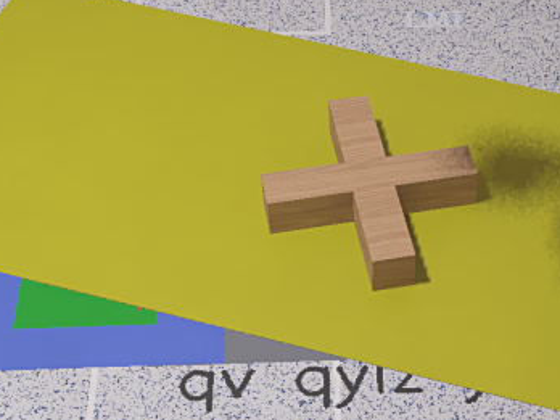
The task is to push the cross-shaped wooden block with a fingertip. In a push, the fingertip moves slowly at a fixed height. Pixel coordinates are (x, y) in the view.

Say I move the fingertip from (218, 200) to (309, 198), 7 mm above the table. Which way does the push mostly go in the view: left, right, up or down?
right

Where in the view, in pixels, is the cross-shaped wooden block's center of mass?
(369, 189)

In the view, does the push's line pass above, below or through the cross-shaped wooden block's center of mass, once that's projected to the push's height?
Through it

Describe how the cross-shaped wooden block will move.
It slides along with almost no turn.
